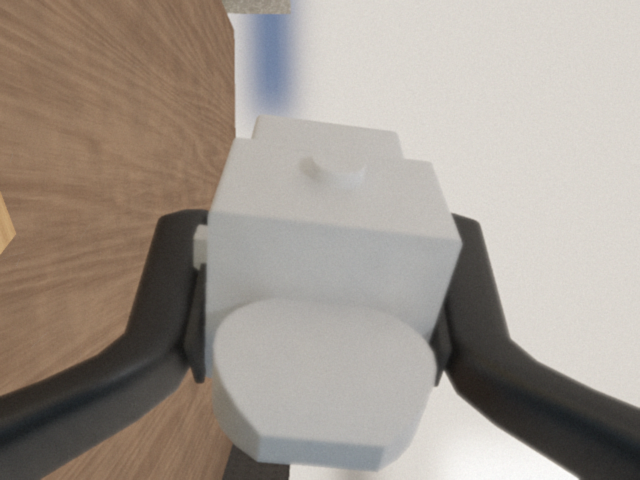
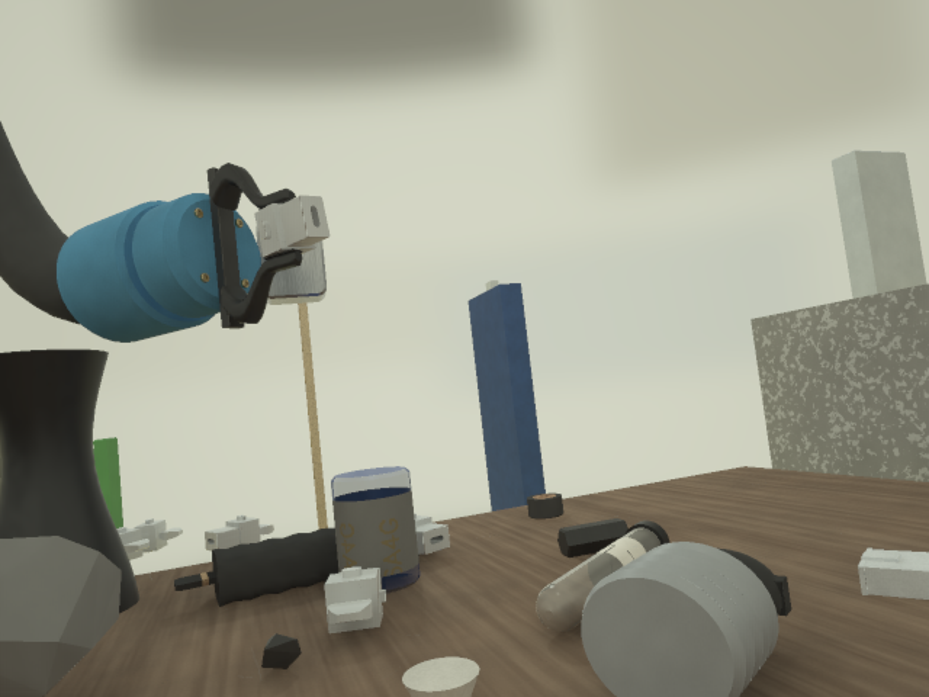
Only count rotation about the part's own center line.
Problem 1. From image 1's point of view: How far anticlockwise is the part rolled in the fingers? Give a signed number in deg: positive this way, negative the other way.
-7
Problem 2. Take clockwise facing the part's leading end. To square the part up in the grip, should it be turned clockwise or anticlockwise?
clockwise
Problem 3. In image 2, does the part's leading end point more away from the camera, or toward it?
toward
